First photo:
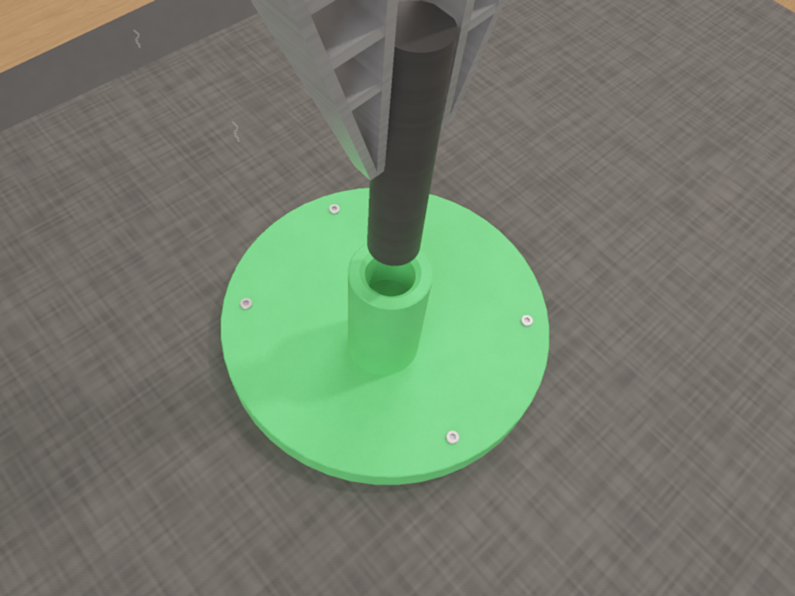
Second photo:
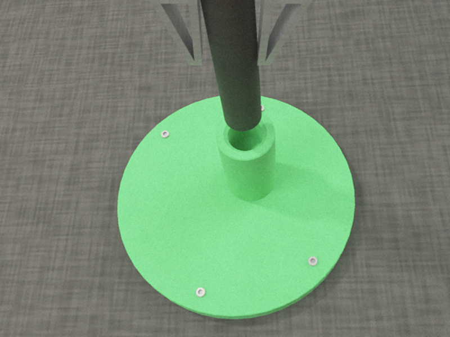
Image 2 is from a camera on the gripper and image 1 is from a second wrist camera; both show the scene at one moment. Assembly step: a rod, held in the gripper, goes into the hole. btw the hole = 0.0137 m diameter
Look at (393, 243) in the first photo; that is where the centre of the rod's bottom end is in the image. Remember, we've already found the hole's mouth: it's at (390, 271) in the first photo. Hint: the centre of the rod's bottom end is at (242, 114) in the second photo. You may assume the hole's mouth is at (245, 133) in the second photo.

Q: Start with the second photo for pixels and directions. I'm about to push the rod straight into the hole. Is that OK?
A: Yes. It's lined up and straight, so push it straight in.

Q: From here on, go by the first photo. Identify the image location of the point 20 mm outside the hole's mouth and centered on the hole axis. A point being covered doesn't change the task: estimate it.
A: (395, 226)

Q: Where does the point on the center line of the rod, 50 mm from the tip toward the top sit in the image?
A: (411, 82)

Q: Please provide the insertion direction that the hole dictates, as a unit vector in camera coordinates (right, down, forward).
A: [-0.07, 0.51, 0.86]

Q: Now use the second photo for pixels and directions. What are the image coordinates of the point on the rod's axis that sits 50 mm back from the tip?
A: (229, 10)

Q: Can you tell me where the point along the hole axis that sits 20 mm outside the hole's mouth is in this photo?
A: (241, 103)

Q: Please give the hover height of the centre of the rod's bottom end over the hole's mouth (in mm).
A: 12.9 mm

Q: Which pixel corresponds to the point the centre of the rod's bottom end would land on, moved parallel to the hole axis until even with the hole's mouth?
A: (245, 133)

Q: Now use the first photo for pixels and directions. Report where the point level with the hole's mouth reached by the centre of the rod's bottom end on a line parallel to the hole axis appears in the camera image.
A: (390, 272)

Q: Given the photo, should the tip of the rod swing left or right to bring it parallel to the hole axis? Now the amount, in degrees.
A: 0.0°
